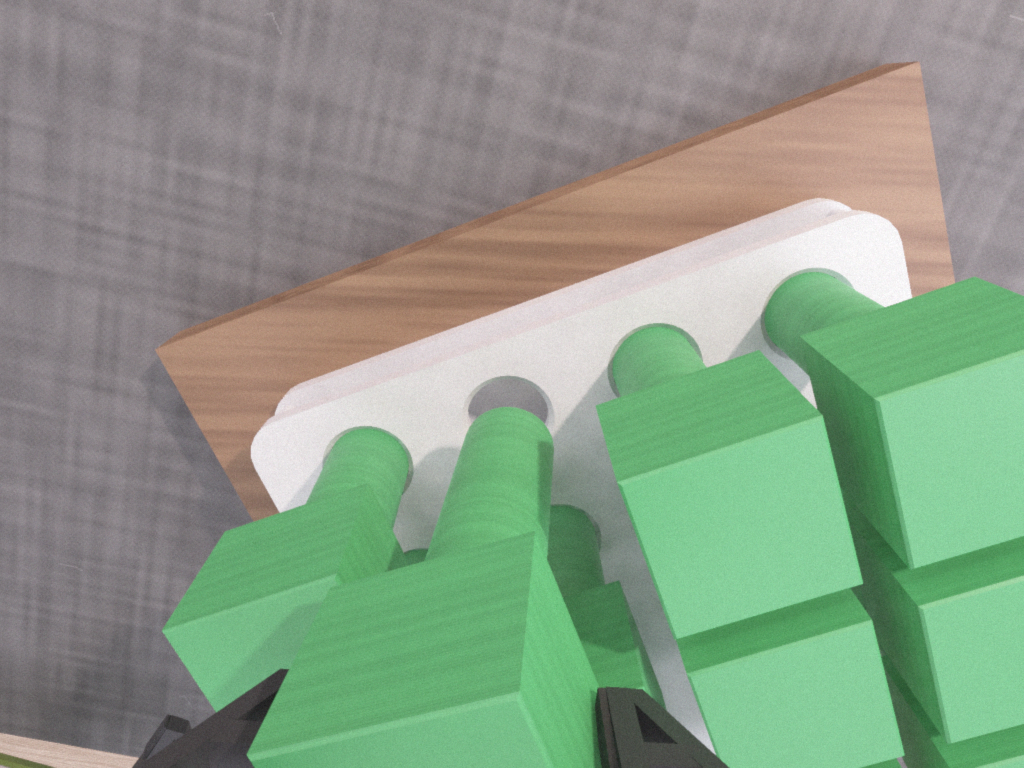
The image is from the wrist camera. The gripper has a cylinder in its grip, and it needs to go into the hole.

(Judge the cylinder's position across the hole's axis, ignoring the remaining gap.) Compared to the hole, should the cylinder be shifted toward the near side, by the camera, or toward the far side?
Toward the far side, 1.4 mm.

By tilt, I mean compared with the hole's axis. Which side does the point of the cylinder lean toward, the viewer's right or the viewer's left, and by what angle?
The viewer's right, 5°

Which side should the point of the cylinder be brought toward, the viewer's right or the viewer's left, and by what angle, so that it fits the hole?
The viewer's left, 5°

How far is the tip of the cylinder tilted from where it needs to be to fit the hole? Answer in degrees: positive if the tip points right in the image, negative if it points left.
+5°
